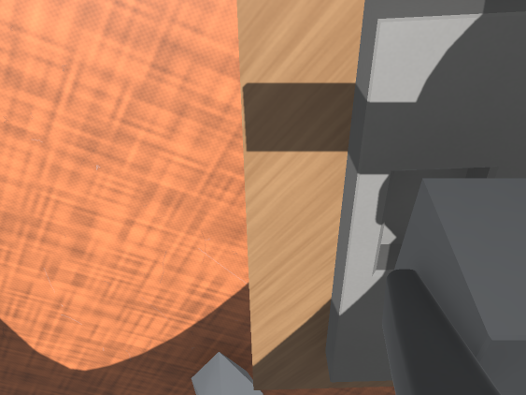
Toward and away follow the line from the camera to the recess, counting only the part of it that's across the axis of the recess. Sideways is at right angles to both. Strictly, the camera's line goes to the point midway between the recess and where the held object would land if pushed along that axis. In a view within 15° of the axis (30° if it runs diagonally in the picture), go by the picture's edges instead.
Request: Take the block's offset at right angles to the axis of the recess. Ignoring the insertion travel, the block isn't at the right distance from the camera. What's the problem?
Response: It's too close to the camera.
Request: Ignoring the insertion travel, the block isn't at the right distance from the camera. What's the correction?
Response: Move it farther from the camera.
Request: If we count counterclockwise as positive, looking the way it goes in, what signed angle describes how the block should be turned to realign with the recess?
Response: 3.1°
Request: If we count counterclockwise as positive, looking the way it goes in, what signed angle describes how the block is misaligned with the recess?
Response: -3.1°
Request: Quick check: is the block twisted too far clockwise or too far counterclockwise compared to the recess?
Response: clockwise
